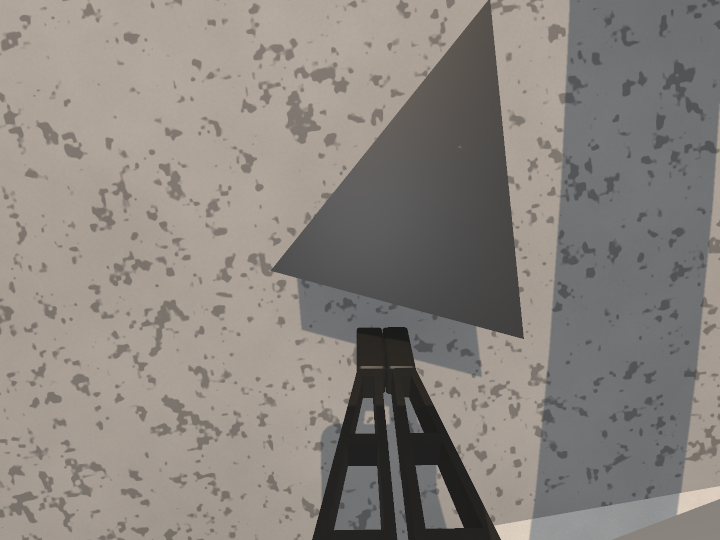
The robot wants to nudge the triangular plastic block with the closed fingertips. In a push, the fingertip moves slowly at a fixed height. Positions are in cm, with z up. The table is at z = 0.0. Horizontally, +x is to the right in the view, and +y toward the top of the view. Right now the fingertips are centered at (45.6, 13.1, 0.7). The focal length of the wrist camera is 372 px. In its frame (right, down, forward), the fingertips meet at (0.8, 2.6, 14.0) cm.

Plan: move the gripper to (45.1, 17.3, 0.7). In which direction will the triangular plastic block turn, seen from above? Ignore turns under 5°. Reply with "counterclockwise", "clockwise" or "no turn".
clockwise
